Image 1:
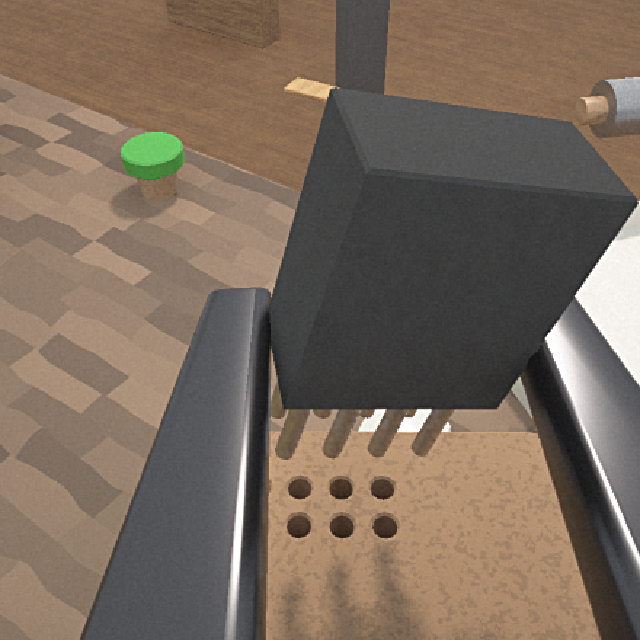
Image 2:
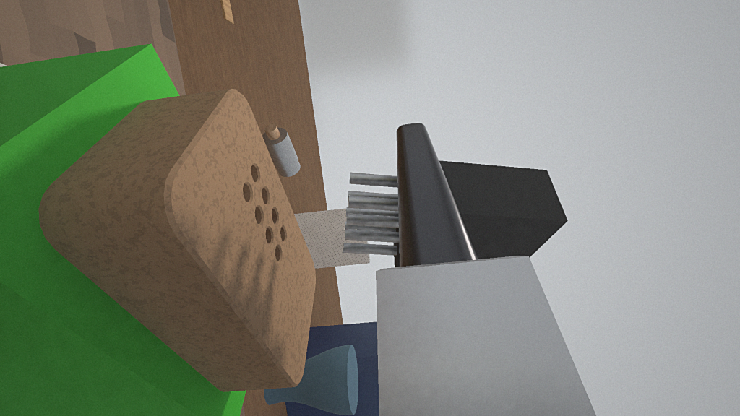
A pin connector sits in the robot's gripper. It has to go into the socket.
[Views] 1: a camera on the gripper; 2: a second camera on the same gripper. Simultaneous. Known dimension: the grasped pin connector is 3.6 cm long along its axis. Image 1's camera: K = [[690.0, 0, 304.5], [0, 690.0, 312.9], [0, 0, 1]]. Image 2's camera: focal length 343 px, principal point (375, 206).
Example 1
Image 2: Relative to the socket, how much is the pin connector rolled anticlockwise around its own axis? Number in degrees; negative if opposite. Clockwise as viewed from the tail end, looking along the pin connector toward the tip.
12
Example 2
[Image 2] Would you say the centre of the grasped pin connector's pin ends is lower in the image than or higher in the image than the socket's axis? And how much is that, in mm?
Lower, 1.5 mm
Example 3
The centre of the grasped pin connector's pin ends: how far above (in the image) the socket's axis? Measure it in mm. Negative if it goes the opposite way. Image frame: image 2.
-1.5
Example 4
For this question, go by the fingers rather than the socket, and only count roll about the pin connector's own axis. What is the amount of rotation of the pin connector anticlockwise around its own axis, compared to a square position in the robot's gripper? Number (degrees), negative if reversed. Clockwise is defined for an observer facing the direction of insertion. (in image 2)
10
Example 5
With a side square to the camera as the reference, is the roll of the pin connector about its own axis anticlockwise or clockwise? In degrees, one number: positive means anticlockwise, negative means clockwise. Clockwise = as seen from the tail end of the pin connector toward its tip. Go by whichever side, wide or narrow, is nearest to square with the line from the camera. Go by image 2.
-35
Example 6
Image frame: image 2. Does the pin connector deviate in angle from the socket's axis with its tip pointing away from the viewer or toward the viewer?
Toward
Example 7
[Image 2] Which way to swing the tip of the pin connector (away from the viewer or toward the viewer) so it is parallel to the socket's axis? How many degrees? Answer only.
Away, 11 degrees
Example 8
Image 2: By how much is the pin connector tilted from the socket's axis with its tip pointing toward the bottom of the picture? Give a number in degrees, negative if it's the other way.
-10
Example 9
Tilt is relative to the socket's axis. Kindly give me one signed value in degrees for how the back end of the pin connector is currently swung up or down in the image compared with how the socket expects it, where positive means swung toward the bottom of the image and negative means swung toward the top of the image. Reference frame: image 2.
+10°
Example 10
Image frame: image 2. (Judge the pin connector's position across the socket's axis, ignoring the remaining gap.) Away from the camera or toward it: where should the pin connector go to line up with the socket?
Toward it
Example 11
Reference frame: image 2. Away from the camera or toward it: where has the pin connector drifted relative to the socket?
Away from it
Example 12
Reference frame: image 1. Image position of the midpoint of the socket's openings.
(320, 506)
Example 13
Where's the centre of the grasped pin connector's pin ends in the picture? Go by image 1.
(348, 430)
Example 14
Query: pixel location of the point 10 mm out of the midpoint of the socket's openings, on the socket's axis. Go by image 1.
(319, 459)
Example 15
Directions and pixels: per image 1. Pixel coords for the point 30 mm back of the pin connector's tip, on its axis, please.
(454, 205)
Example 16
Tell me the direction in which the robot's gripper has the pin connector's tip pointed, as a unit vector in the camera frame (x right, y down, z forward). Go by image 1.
[-0.24, 0.71, 0.67]
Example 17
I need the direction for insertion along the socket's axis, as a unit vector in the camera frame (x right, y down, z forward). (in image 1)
[0.02, 0.72, 0.70]
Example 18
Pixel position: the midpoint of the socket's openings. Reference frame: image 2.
(267, 215)
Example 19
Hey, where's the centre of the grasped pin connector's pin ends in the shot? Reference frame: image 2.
(346, 215)
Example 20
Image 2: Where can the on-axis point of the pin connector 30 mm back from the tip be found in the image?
(500, 225)
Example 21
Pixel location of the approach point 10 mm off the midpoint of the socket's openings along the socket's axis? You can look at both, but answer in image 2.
(322, 209)
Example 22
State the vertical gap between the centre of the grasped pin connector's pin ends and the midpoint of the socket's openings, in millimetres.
13.7 mm
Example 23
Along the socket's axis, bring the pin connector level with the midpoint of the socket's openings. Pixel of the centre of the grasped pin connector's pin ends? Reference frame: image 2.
(275, 223)
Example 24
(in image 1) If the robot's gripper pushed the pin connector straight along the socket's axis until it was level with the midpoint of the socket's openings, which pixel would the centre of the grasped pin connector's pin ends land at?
(346, 497)
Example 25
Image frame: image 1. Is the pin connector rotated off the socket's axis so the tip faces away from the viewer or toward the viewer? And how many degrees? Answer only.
Toward, 1 degree
